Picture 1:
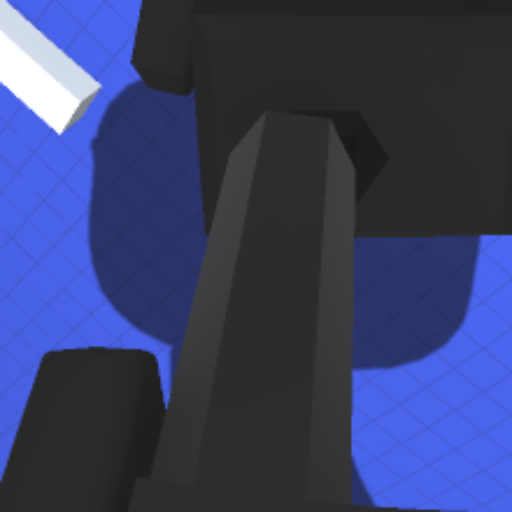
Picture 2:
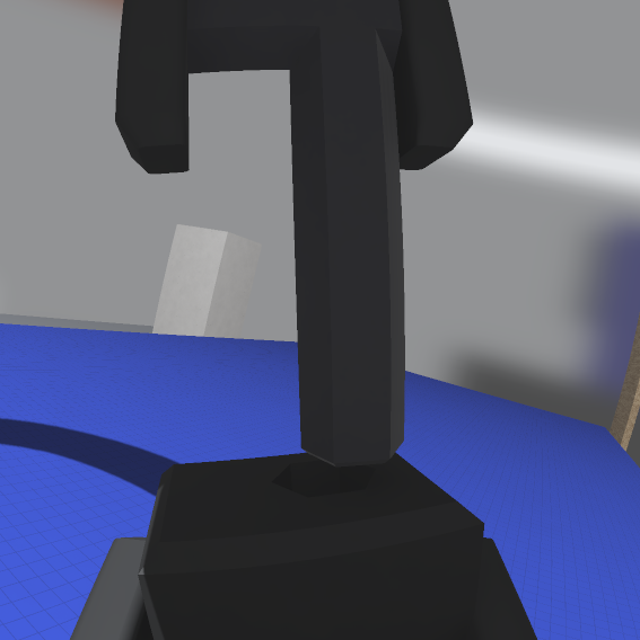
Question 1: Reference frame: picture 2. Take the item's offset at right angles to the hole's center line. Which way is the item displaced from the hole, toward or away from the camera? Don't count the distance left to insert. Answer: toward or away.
toward

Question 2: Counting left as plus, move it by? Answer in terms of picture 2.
3 mm

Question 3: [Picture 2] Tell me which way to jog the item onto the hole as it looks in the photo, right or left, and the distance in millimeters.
Left, 3 millimeters

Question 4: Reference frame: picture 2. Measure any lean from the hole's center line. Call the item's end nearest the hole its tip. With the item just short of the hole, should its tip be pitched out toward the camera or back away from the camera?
Out toward the camera

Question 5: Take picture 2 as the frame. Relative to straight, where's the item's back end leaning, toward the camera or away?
It's leaning toward the camera.

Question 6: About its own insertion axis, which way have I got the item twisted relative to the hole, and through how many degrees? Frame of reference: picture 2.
Clockwise, through 7 degrees.

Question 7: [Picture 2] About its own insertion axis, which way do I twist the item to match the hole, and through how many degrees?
Counterclockwise, through 7 degrees.
